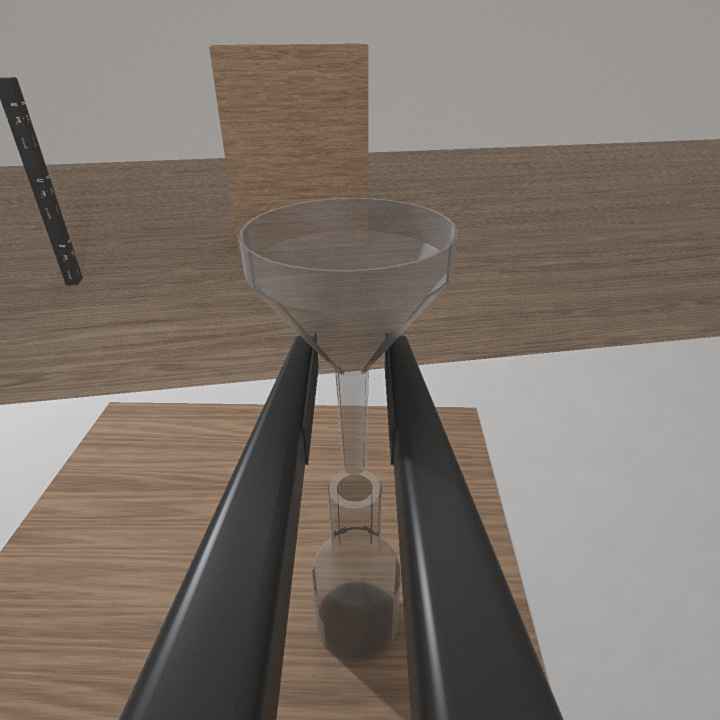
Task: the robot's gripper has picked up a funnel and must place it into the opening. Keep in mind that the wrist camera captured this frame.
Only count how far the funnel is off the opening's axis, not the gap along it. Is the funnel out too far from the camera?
No

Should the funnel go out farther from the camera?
Yes

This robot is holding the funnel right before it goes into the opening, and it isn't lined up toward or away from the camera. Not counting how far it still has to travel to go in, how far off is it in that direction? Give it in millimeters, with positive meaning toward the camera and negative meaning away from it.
+2.2 mm
